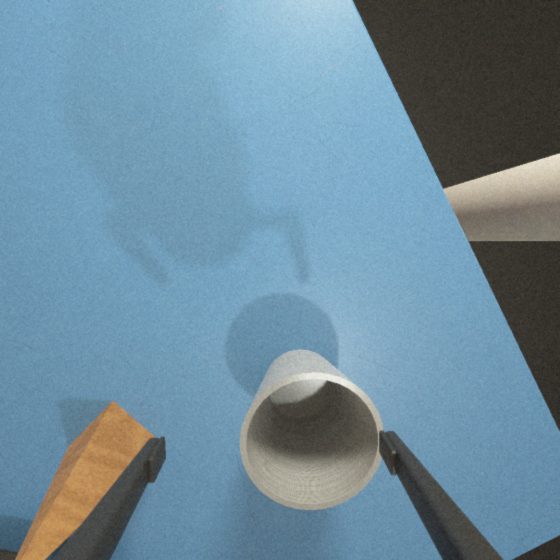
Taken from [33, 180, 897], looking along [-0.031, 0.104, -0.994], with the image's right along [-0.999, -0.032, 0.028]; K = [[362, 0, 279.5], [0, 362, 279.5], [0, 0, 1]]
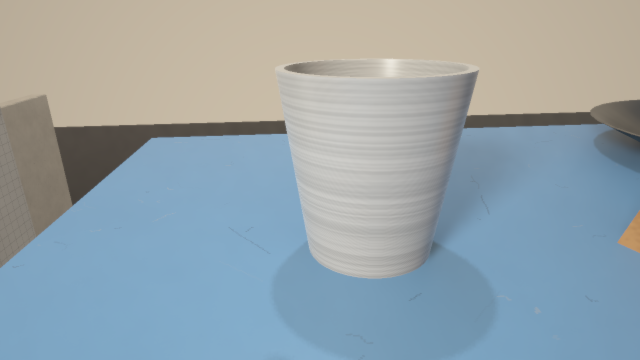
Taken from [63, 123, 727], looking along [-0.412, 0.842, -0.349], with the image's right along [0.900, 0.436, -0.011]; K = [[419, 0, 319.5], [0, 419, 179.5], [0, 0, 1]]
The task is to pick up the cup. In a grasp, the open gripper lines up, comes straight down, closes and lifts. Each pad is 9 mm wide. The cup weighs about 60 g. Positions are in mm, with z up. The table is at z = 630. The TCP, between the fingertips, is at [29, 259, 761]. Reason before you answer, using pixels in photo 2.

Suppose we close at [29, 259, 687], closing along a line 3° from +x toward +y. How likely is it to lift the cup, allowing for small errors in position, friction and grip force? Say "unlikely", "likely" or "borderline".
Open fingertips: [296, 135] and [547, 160]
Their height above the table: 57 mm
Way in: a finger hits the cup at [289, 74].
Answer: unlikely
